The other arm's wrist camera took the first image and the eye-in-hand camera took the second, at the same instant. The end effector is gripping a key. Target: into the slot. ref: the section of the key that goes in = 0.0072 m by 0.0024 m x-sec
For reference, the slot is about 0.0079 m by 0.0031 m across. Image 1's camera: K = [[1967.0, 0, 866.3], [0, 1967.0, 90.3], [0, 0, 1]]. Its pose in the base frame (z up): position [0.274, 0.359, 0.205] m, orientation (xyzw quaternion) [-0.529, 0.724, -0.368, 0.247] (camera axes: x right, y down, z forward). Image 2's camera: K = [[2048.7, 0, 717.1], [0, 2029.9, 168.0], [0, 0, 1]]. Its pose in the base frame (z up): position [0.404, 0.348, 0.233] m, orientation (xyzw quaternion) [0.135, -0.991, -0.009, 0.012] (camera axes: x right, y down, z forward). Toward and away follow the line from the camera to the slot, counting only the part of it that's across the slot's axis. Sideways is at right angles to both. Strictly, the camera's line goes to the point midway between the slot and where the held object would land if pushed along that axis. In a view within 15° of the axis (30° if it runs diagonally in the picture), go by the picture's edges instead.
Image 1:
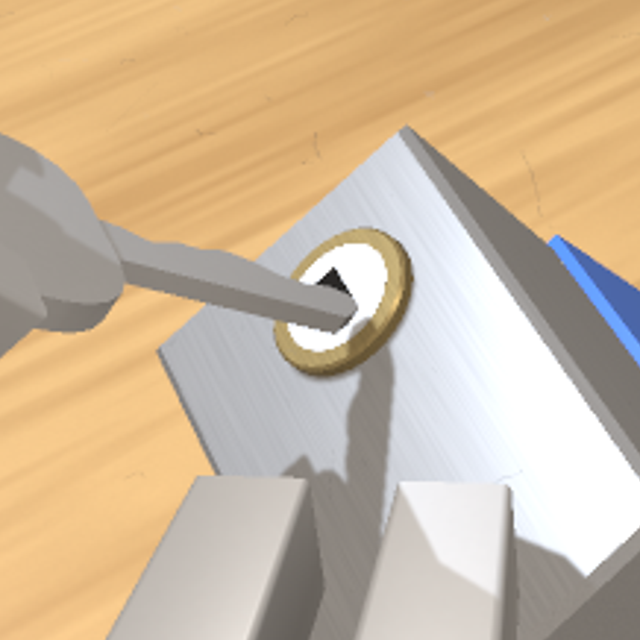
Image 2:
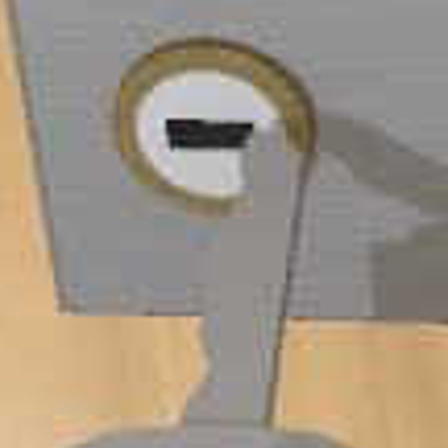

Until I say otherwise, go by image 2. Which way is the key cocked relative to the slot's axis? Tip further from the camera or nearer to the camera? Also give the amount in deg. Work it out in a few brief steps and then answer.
If it were straight, the key would be seen about 34° from end-on
It's seen about 49° from end-on
Its tail end leans 49 - 34 = 15° further from the camera, so its tip points nearer to the camera
So: 15 degrees nearer

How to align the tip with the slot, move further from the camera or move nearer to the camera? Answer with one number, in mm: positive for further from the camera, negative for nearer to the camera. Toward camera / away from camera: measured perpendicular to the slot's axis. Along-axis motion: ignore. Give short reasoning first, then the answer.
Image 2: tip at (266, 138), slot at (211, 135)
Image 1: tip at (350, 310), slot at (336, 296)
Let g be the gap along the axis, d the offset away from image 2's camera, and s the offset to the right in image 2
s ≈ 4.5 mm
In image 2 it looks -1.4 mm out along the axis: 0.57 g + 0.82 d - 0.02 s = -1.4
In image 1 it looks 0.4 mm across the axis (down is positive): 0.79 d + 0.61 s = 0.4
Solving: g = 2.0 mm, d = -3.0 mm
So: 3.0

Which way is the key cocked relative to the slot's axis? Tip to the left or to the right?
left
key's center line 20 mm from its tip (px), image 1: (194, 270)
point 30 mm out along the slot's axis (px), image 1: (151, 165)
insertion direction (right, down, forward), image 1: [0.42, 0.52, 0.75]
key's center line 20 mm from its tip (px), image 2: (237, 321)
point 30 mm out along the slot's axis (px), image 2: (130, 341)
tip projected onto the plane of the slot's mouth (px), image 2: (271, 126)
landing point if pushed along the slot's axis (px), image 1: (361, 318)

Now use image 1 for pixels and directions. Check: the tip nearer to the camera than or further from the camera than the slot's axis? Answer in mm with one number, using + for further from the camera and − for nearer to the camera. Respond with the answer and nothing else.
-5.4
